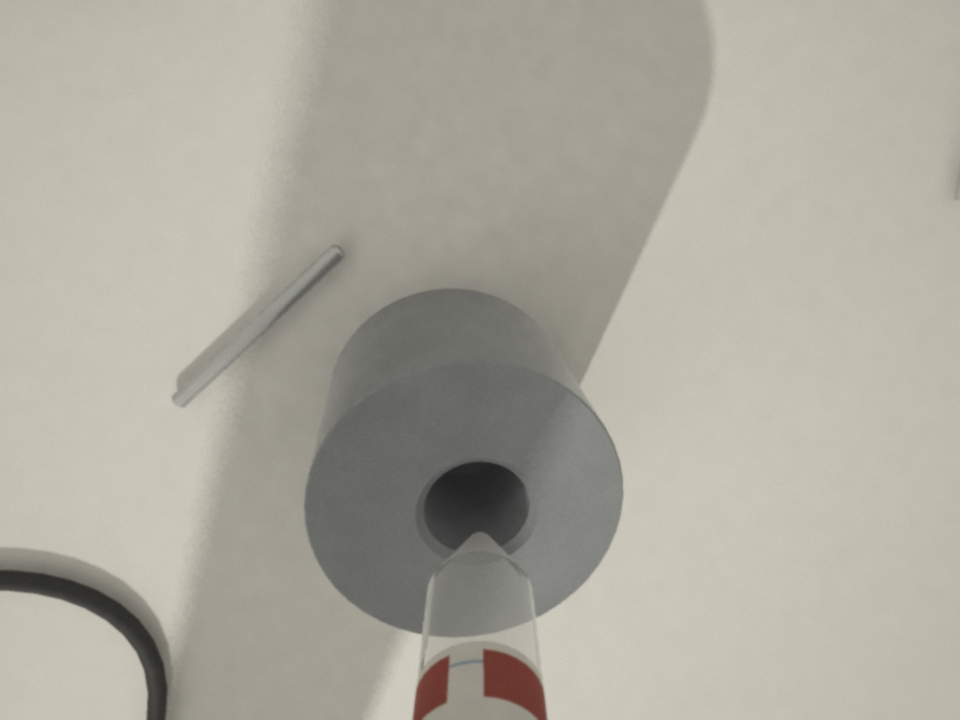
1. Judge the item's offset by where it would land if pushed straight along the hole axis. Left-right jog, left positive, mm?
-0.8 mm

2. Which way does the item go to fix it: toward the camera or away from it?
Toward the camera, 3.5 mm.

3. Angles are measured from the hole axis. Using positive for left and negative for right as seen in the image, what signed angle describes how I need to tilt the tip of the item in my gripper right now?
6°

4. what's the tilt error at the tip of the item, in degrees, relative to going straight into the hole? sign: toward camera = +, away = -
-3°

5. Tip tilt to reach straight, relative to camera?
3° toward the camera.
